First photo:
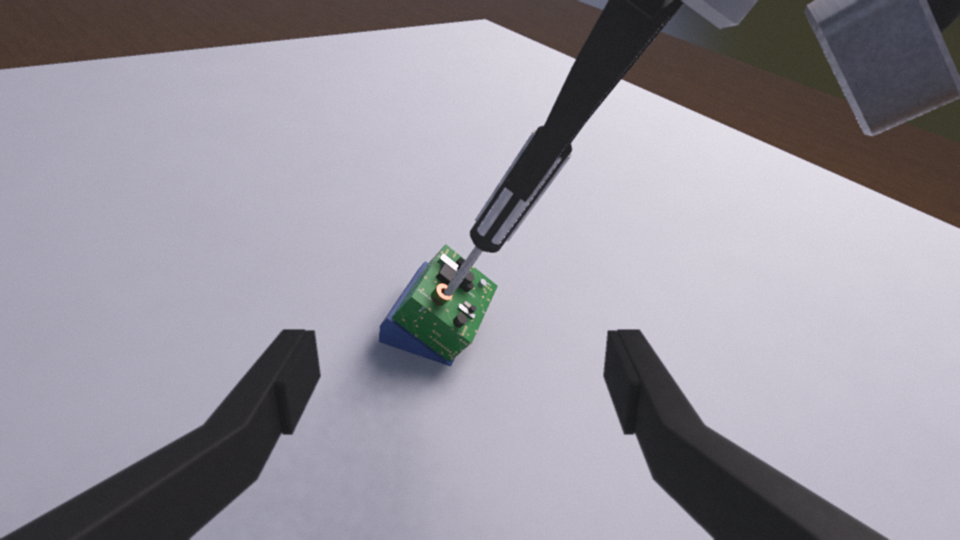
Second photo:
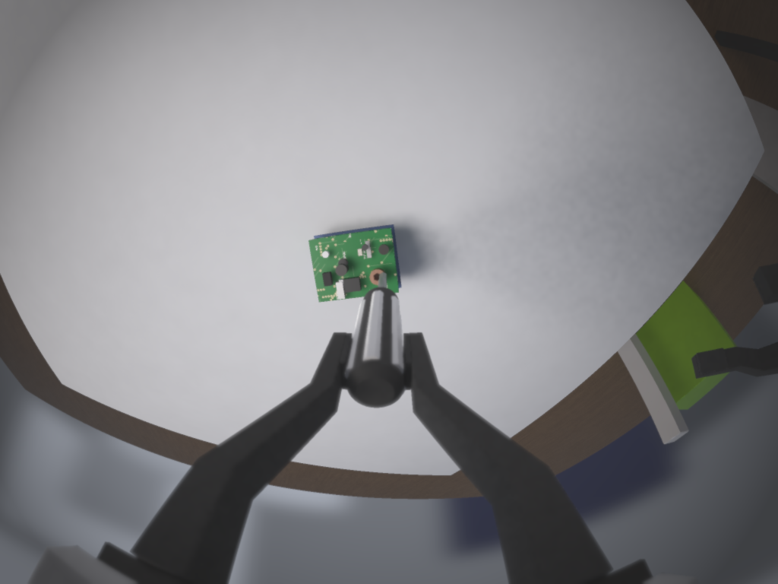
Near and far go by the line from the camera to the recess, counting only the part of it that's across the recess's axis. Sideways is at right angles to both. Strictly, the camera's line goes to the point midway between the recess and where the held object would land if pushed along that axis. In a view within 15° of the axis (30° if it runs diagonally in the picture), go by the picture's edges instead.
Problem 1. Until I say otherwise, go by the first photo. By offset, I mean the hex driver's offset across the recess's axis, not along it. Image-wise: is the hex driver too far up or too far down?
Too far down
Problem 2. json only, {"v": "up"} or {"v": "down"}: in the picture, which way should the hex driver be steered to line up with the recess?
{"v": "up"}
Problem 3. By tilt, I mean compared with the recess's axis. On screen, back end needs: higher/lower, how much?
Lower, 8°
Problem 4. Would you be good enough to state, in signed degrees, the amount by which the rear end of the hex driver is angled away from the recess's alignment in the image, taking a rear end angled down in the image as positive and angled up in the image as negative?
-8°
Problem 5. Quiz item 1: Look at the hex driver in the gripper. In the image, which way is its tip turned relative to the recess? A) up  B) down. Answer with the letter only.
B
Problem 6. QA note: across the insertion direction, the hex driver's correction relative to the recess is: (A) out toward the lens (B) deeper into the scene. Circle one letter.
B
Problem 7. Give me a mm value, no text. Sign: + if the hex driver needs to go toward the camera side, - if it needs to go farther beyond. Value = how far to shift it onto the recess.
-3.3
